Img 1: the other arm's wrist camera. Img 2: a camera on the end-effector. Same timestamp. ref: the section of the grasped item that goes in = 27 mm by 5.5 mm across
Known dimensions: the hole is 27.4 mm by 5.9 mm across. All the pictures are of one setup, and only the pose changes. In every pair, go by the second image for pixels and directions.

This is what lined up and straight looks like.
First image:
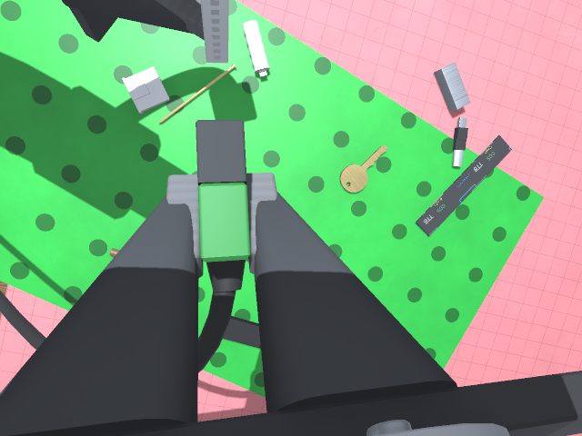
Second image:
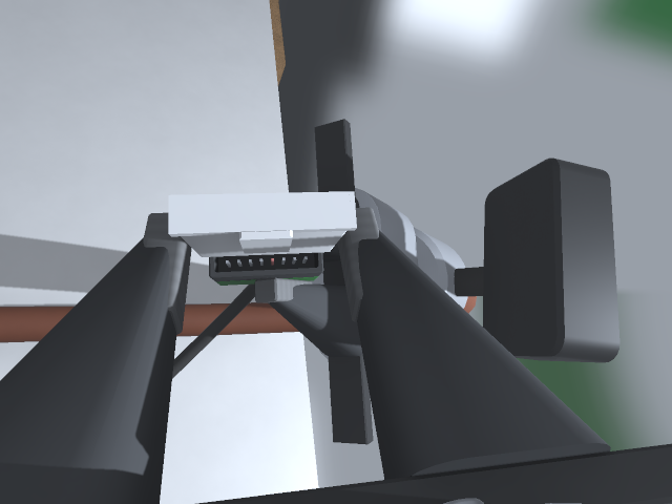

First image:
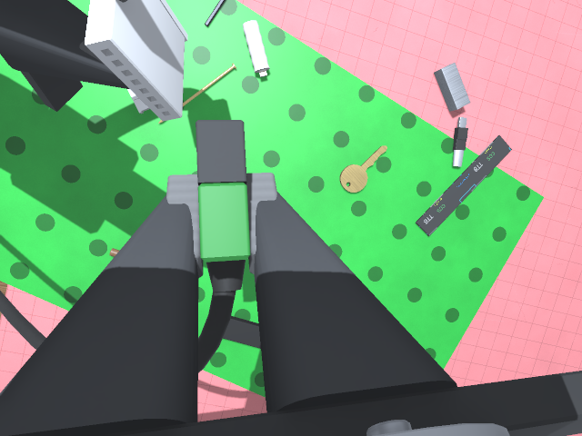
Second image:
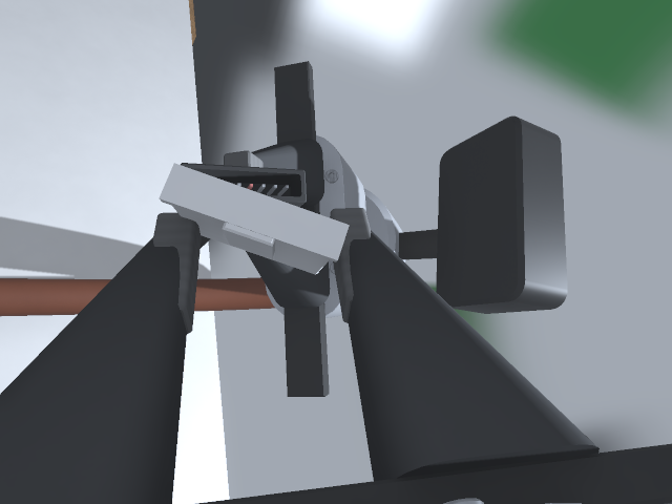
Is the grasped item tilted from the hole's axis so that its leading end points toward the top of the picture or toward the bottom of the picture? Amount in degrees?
down, 1°
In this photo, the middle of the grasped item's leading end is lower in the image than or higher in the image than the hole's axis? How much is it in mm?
lower, 16.2 mm
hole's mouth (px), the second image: (246, 183)
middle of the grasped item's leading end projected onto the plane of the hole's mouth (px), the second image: (249, 250)
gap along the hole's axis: 12.6 mm

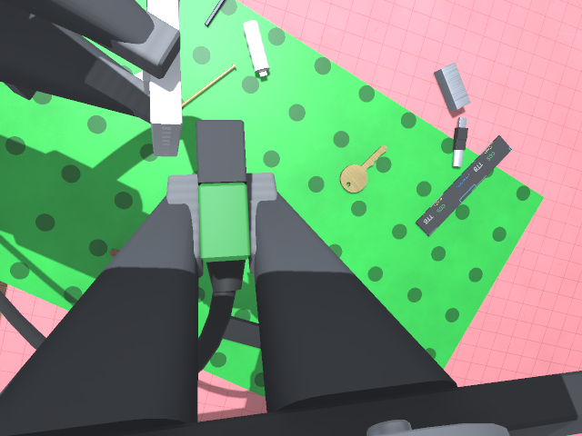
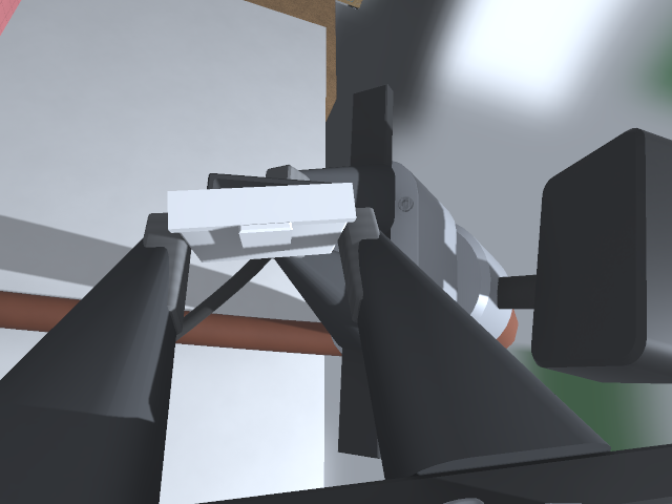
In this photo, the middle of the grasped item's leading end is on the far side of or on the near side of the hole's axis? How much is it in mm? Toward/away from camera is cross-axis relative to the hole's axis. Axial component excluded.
near side, 10.9 mm
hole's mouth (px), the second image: (276, 195)
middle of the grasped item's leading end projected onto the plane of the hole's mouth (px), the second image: (267, 246)
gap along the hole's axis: 0.7 mm
